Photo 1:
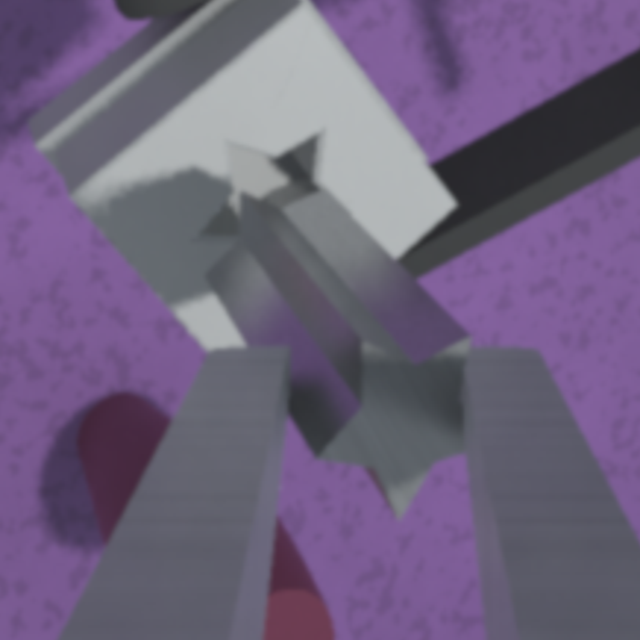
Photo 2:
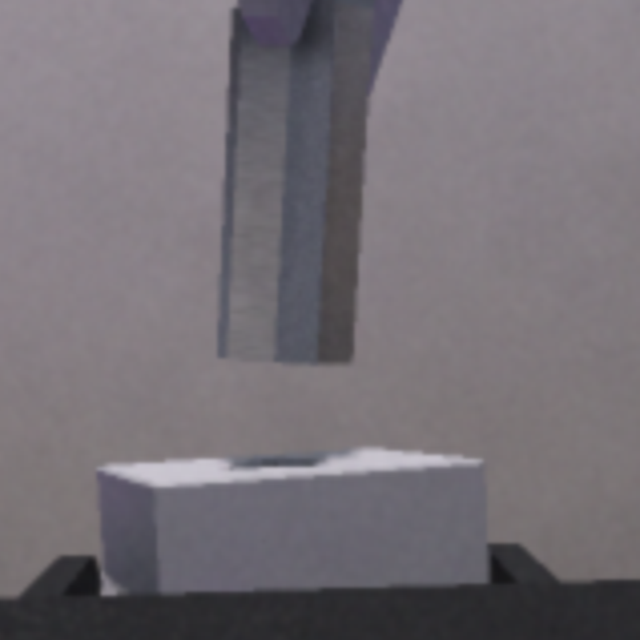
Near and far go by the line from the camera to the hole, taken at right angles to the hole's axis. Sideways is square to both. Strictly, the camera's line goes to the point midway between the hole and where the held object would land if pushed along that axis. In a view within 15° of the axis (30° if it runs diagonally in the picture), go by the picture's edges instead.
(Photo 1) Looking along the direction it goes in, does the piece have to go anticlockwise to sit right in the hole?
Yes
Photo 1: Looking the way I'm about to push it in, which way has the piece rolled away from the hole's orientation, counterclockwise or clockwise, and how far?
Clockwise, 8°.
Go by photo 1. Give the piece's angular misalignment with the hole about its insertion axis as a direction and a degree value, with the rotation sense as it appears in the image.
clockwise 8 deg
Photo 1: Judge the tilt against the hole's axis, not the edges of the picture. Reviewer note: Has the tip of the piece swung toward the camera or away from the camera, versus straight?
The tip has swung 5° away from the camera.
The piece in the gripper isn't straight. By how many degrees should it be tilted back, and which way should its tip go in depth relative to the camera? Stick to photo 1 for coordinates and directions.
5°, tip toward the camera
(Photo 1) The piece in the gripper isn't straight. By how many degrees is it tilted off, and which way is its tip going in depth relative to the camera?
5°, tip away from the camera
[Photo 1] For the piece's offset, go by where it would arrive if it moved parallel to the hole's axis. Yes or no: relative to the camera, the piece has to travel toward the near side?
No
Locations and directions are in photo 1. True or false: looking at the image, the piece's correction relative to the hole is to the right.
True
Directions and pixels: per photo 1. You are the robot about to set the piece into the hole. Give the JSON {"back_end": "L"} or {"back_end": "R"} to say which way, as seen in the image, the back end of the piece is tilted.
{"back_end": "R"}
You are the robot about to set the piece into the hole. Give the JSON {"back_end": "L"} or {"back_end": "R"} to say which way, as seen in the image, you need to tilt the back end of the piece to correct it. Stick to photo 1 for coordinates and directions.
{"back_end": "L"}
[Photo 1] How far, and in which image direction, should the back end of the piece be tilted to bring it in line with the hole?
3° to the left
